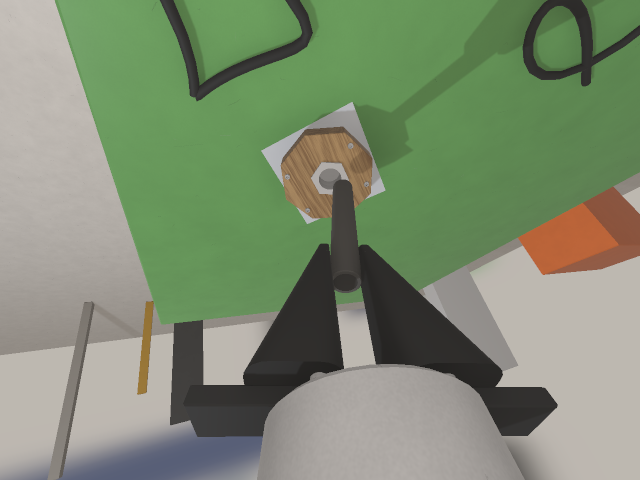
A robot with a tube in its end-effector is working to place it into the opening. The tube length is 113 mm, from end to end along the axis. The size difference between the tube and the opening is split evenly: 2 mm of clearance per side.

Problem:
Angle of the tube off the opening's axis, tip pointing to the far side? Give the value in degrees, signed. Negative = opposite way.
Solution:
+1
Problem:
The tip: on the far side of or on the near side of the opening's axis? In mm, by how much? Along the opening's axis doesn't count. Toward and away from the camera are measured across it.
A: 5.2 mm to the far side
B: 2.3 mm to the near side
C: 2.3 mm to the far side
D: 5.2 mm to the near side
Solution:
C
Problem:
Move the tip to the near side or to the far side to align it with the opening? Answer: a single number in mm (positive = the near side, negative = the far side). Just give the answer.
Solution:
+2.3
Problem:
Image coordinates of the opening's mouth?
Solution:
(330, 179)
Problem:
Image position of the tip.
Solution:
(342, 188)
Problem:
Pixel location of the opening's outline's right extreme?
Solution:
(341, 177)
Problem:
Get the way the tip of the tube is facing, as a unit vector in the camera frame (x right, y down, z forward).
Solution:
[0.06, -0.59, 0.80]
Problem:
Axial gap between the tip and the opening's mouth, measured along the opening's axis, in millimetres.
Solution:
18.5 mm
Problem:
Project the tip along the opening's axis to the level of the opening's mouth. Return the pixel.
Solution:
(340, 179)
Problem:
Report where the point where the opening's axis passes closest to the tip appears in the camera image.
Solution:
(331, 188)
